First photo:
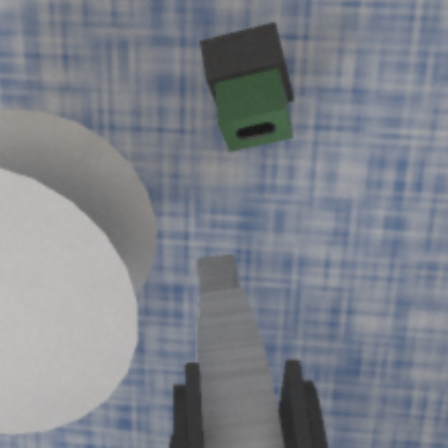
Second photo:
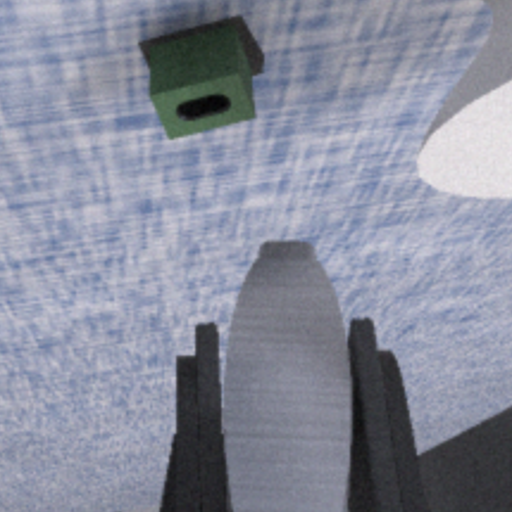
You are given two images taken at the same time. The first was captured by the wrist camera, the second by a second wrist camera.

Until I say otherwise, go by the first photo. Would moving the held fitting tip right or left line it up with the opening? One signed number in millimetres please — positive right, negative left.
10.2
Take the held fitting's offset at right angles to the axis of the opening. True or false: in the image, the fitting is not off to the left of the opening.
False
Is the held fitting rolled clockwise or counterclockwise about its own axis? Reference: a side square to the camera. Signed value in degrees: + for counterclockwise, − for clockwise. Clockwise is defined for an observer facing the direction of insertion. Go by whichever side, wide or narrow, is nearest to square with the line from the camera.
-5
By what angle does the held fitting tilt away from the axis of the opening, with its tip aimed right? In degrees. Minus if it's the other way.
-4
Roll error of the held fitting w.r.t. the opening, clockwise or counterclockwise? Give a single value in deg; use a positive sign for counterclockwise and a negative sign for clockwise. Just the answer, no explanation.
-17
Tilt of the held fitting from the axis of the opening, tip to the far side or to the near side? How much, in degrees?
19° to the near side
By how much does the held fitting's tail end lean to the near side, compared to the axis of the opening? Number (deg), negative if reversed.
-19
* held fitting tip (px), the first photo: (215, 257)
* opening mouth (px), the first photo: (256, 131)
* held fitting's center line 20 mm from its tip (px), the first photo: (231, 368)
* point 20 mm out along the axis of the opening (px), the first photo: (265, 208)
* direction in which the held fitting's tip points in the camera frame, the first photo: [-0.13, -0.93, 0.36]
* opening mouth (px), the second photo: (203, 107)
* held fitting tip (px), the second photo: (287, 250)
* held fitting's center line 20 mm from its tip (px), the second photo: (287, 336)
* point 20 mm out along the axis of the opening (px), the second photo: (207, 202)
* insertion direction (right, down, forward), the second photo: [-0.03, -0.59, 0.81]
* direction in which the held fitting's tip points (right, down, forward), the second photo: [0.07, -0.30, 0.95]
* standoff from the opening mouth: 30.1 mm
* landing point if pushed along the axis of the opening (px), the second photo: (269, 99)
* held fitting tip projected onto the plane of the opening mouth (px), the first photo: (207, 136)
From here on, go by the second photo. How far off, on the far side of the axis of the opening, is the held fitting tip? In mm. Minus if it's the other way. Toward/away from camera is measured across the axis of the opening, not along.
-0.5
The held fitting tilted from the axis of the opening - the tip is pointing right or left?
right
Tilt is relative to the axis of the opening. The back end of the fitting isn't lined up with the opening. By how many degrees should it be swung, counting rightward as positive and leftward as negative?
+4°
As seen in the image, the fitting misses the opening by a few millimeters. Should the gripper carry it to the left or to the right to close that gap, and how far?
To the left, 10.2 mm
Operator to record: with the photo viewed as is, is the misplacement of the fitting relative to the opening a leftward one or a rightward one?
Rightward
